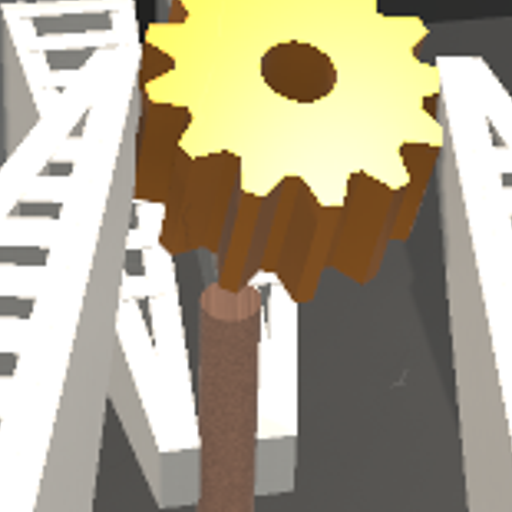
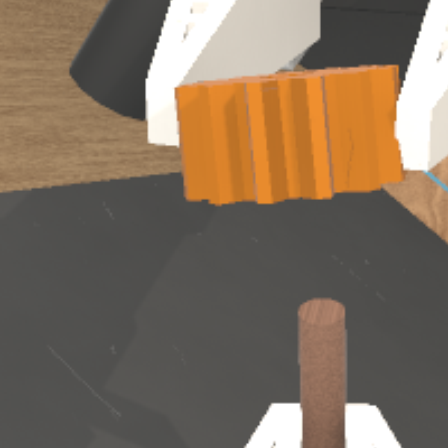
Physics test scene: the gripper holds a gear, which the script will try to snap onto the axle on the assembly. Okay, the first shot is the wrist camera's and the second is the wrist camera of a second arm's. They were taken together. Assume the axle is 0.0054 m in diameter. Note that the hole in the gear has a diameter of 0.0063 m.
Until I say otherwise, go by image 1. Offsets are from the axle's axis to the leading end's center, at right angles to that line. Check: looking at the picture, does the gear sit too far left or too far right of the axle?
Too far right
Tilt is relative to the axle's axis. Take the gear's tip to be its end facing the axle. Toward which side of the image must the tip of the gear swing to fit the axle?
Right
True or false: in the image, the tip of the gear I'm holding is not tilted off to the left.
False
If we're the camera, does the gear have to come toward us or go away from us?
away from us
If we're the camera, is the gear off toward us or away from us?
toward us
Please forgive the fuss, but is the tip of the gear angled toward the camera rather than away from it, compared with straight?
No
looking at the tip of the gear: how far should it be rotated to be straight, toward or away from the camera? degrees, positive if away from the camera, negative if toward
-17.7°
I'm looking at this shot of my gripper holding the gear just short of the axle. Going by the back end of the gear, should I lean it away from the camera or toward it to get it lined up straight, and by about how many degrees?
Away from the camera, 17.7°
